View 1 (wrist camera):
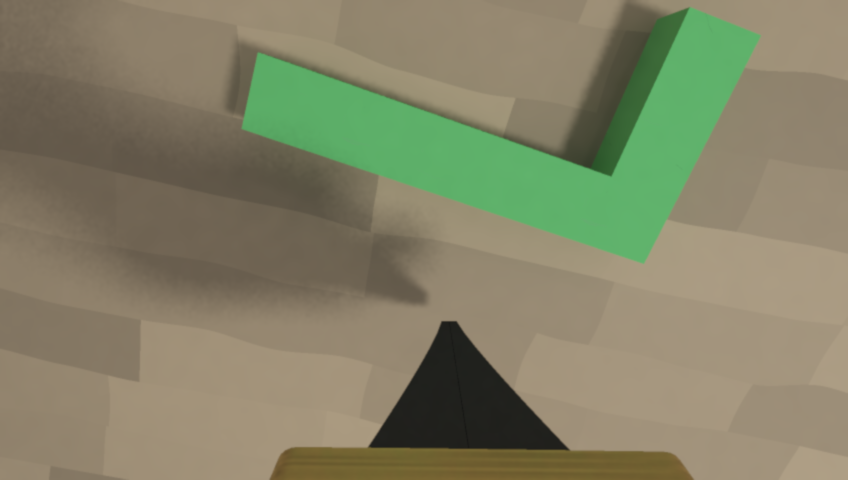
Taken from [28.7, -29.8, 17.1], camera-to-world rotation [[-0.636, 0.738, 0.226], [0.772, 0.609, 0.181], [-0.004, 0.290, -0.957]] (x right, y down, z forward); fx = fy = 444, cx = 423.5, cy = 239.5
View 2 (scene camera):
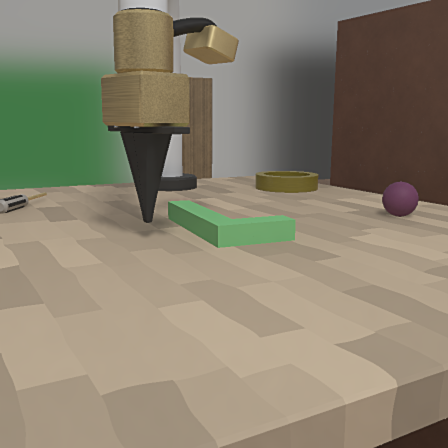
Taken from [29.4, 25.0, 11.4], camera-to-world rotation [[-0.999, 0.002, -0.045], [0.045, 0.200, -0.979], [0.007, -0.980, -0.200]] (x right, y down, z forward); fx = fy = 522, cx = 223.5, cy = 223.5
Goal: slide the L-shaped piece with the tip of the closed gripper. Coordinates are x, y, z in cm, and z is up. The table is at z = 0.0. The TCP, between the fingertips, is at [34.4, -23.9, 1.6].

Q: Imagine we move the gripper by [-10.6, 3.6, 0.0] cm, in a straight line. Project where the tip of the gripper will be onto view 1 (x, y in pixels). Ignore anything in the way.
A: [726, 173]

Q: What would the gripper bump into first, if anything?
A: The L-shaped piece

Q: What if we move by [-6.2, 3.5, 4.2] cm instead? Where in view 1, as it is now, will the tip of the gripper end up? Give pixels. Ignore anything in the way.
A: [693, 316]

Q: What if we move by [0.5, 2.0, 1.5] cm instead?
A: [483, 386]

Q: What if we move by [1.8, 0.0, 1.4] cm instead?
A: [417, 378]

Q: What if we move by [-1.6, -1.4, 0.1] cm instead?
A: [447, 275]

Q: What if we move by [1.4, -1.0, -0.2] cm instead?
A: [406, 333]

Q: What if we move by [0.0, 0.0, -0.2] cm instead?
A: [448, 324]
